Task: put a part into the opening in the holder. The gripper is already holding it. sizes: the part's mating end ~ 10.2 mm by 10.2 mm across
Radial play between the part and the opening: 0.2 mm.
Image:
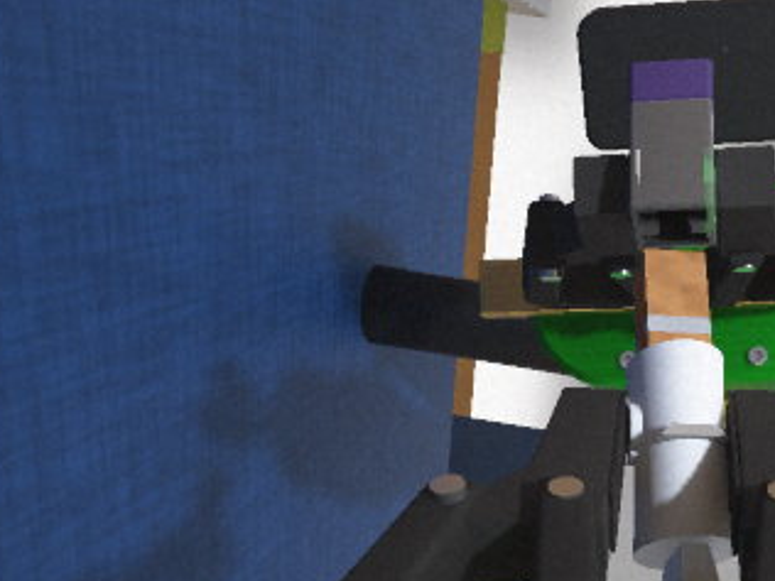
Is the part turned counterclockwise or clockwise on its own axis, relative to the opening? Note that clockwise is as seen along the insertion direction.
Clockwise

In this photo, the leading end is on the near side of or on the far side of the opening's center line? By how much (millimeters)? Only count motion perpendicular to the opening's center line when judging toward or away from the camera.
Far side, 1 mm

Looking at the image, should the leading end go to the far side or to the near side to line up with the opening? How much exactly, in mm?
Near side, 1 mm

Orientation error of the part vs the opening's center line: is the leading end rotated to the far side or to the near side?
Far side

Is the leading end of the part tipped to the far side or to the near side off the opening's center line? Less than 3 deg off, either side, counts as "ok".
Far side

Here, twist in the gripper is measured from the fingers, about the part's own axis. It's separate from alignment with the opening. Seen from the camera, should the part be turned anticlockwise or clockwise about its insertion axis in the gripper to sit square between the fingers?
Anticlockwise

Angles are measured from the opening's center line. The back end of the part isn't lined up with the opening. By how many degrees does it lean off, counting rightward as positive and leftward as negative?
+2.7°
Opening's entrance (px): [673, 228]
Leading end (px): [667, 266]
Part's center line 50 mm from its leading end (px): [685, 552]
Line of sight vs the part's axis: 57.2 deg
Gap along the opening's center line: 7 mm
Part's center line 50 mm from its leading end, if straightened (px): [669, 559]
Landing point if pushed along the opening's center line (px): [667, 232]
